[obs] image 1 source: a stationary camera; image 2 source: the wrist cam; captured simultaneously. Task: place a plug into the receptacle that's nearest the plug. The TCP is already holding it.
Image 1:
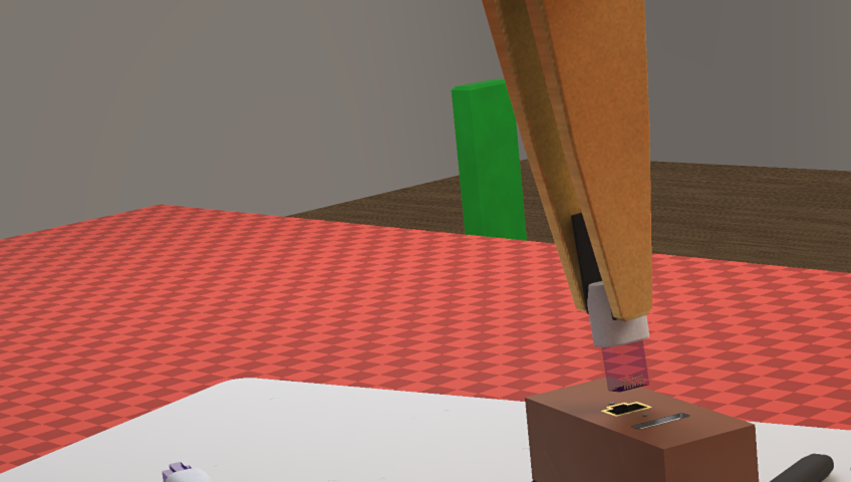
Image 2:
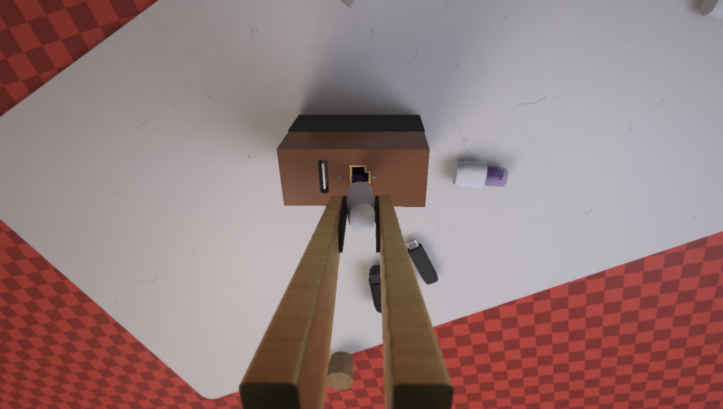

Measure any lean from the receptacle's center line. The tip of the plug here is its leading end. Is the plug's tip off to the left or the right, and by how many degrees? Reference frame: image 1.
The right, 4°
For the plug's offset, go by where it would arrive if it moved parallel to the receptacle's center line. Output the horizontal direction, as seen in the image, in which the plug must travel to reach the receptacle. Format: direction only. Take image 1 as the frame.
left
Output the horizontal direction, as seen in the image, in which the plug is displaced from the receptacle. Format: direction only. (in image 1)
right
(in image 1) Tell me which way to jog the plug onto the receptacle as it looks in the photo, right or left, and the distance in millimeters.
Left, 1.2 millimeters
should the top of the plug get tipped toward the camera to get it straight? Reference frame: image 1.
yes
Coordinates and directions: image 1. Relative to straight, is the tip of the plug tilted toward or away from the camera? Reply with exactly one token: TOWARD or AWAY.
TOWARD
